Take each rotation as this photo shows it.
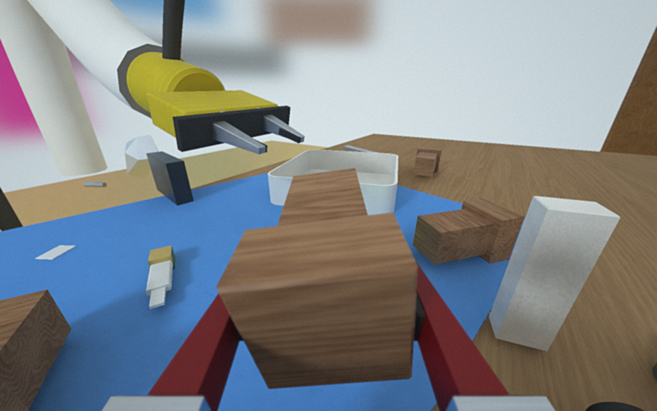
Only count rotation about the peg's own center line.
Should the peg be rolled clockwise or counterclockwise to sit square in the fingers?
clockwise
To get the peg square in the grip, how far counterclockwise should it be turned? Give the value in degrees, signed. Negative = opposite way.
-8
